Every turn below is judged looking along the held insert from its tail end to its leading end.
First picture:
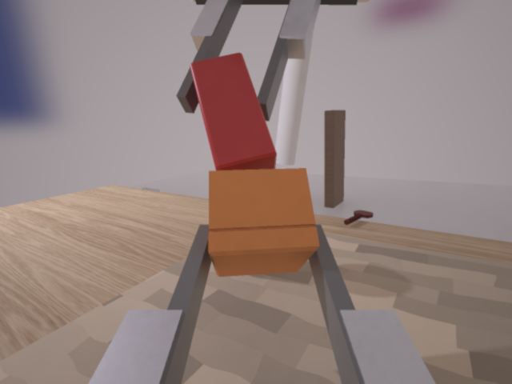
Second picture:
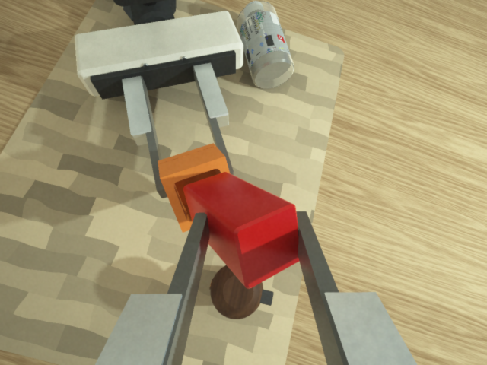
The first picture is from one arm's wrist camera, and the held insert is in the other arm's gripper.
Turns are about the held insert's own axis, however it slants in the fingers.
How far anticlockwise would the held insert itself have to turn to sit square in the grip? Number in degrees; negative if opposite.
-10
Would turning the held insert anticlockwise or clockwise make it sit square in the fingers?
Clockwise
